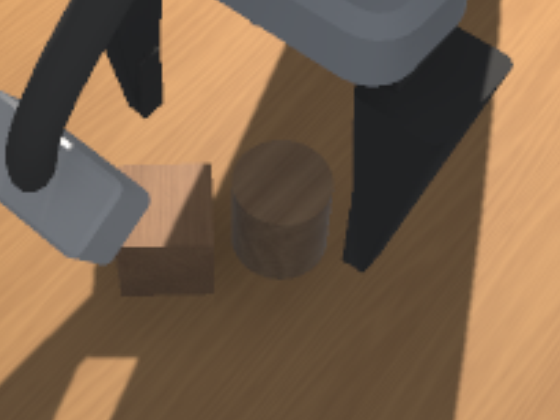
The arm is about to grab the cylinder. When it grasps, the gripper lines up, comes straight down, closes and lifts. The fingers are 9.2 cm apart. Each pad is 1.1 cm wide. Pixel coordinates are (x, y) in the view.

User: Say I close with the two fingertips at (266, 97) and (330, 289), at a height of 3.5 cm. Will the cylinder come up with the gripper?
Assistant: Yes.
